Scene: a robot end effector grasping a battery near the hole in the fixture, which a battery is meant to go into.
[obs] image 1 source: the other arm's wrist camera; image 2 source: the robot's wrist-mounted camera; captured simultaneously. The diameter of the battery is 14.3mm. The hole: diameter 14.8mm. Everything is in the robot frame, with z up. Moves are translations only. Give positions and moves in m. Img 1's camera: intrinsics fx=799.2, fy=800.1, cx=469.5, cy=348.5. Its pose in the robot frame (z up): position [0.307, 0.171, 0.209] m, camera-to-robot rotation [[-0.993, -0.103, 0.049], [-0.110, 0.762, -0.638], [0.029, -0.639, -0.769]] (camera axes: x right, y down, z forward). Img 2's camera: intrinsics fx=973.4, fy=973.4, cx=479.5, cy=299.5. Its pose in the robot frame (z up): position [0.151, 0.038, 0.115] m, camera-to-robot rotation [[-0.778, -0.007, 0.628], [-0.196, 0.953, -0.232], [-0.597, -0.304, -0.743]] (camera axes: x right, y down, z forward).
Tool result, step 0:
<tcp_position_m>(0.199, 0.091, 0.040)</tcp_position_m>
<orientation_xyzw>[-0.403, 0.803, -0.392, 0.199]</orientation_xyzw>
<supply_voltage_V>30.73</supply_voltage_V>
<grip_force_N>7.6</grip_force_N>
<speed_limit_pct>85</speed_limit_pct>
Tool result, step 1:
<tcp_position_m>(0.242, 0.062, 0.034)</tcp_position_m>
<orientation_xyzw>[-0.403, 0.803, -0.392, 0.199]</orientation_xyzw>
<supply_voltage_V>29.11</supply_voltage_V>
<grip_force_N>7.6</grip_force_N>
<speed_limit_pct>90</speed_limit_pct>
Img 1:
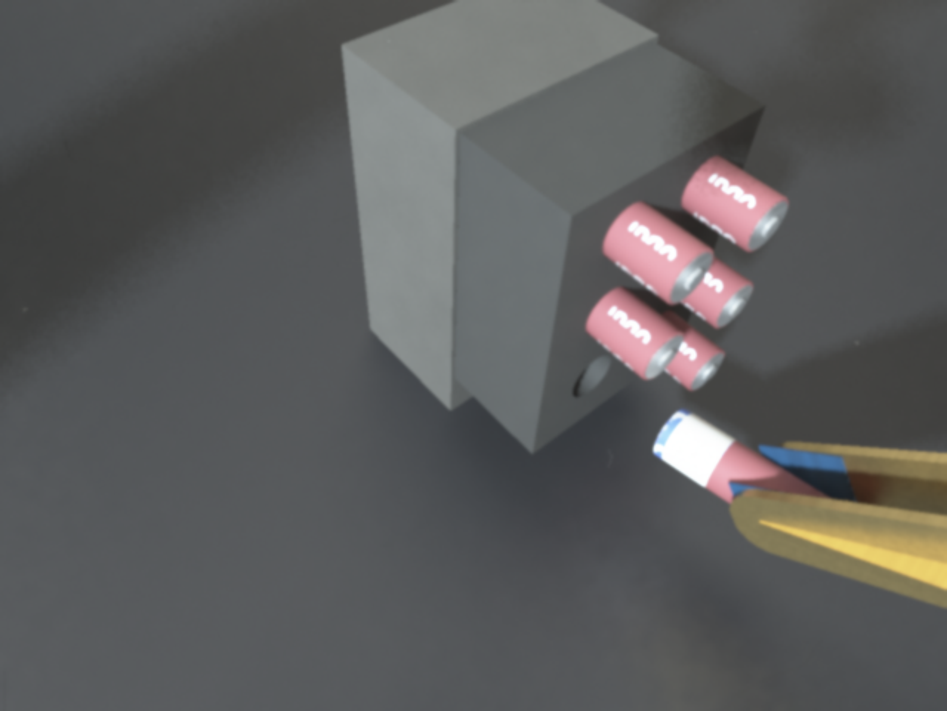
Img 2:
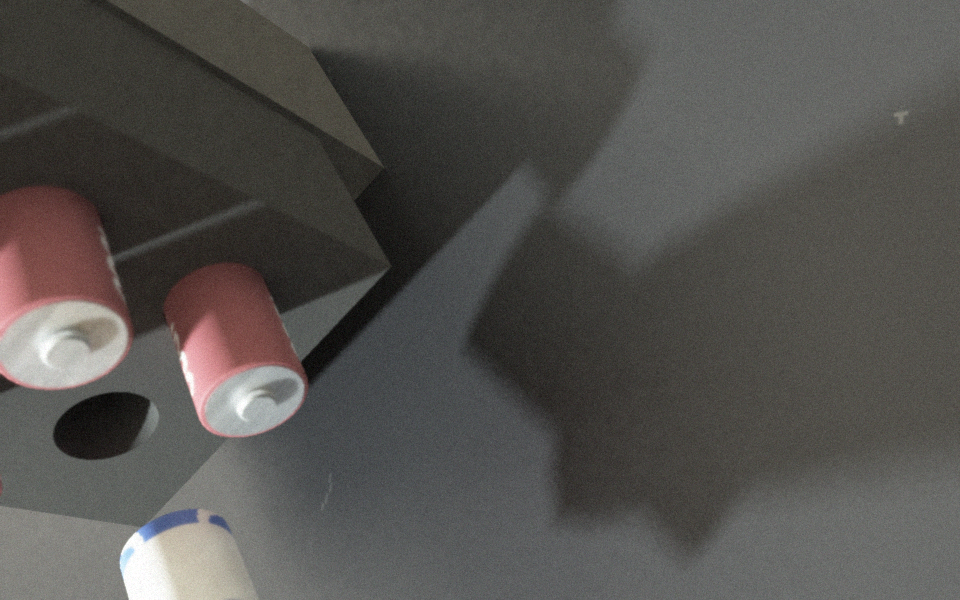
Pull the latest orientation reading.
[-0.403, 0.803, -0.392, 0.199]
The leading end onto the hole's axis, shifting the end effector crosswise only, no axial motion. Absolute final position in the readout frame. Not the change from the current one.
(0.245, 0.065, 0.036)
